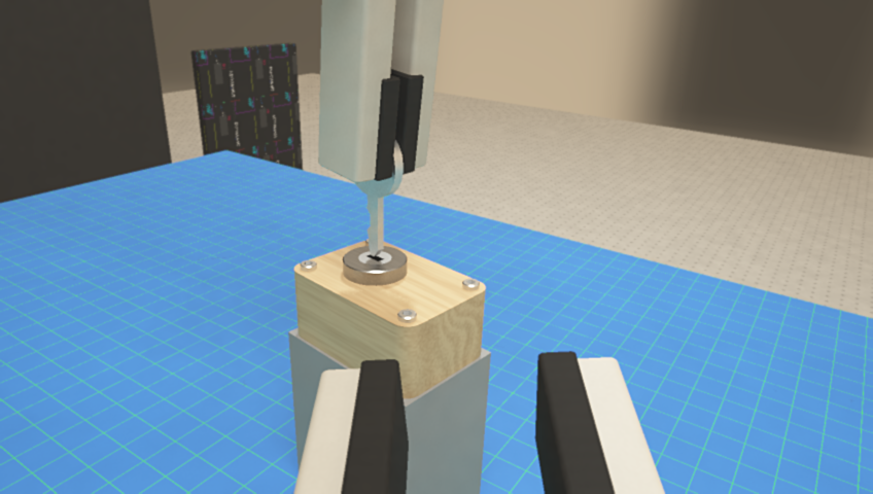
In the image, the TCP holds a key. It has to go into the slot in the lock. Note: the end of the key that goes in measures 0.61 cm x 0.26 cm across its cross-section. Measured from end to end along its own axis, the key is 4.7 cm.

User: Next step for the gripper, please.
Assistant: It's lined up and straight, so slide it straight in.

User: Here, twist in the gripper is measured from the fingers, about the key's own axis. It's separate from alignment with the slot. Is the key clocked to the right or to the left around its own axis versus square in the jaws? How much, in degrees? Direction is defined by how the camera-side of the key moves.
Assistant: Unclear from this view: probably between 21 degrees left and 8 degrees right. I'd look again from closer, or from another side.
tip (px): (375, 254)
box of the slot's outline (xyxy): [365, 253, 384, 261]
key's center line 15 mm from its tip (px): (374, 216)
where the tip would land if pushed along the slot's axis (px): (375, 257)
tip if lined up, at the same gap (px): (375, 254)
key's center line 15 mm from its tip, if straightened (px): (374, 216)
